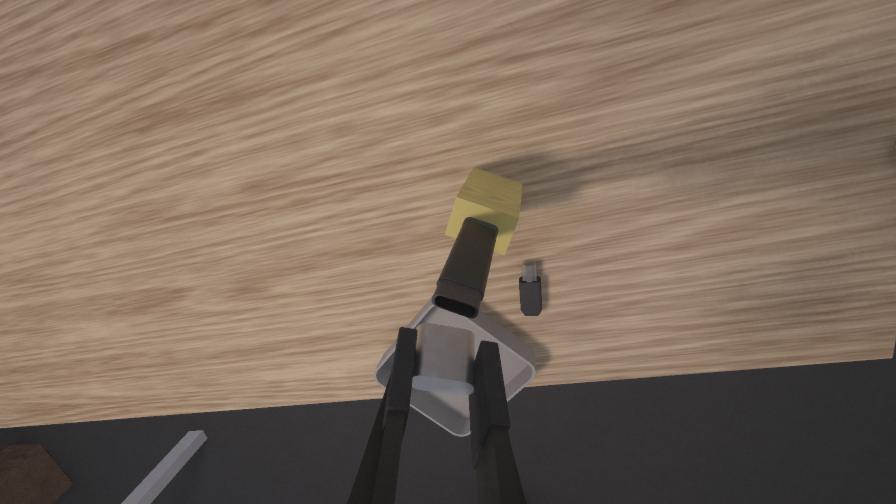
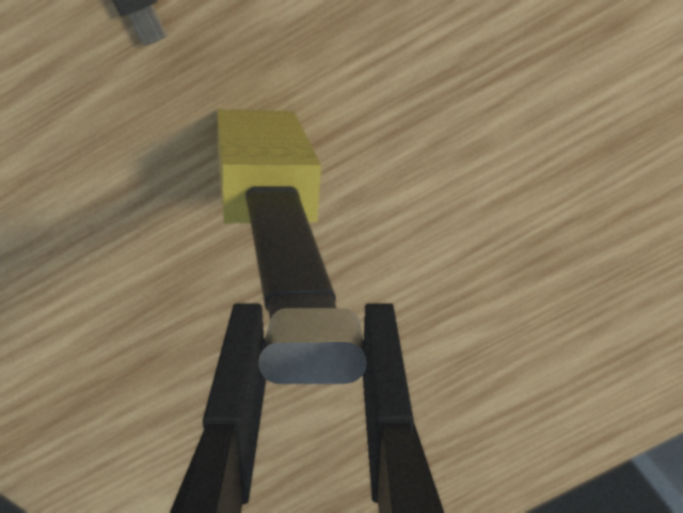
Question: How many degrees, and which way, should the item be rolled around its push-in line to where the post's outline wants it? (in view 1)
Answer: 2.7° clockwise.
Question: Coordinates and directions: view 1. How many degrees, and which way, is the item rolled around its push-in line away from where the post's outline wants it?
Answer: 2.7° counterclockwise.
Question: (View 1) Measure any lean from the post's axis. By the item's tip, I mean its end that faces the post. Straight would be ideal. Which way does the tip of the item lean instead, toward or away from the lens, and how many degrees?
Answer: Toward the lens, 15.9°
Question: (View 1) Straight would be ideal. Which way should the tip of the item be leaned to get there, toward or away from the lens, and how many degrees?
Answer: Away from the lens, 15.9°
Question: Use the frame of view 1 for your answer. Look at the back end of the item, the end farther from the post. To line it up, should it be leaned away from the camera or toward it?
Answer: Toward it
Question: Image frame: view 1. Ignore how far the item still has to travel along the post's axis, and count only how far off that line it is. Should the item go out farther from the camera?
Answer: No
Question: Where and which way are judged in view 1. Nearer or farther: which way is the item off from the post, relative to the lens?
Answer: Farther
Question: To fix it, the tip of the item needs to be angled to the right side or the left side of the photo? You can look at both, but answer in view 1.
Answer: It needs to be angled to the right side.
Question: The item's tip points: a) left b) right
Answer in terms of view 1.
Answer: a
